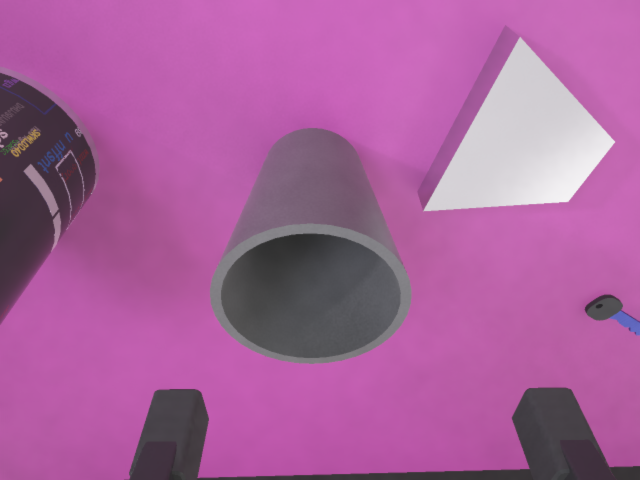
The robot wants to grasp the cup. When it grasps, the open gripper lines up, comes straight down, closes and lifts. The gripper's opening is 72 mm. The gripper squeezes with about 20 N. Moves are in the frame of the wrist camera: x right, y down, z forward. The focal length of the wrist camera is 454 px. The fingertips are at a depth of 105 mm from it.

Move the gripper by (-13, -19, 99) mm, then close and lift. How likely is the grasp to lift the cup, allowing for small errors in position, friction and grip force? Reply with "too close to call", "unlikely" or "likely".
unlikely

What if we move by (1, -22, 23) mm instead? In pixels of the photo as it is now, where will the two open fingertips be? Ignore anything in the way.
(230, 296) and (484, 295)

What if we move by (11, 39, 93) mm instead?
(284, 416) and (449, 415)
